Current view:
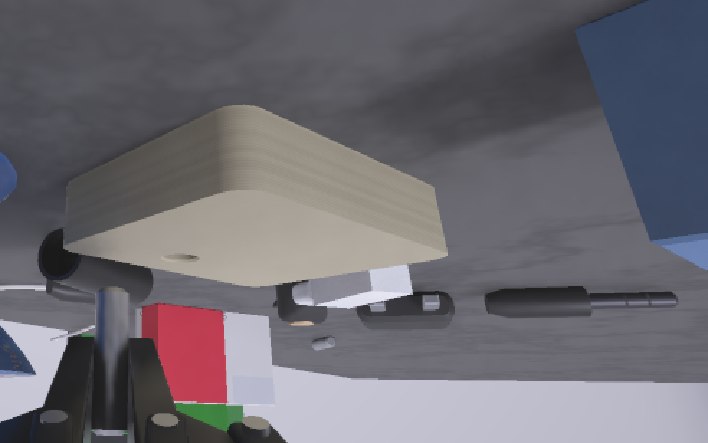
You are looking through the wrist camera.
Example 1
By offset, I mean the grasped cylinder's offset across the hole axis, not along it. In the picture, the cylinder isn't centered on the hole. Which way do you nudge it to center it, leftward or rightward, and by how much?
Rightward, 18 mm
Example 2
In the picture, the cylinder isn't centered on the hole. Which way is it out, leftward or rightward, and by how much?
Leftward, 18 mm
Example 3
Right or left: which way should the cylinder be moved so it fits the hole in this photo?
right
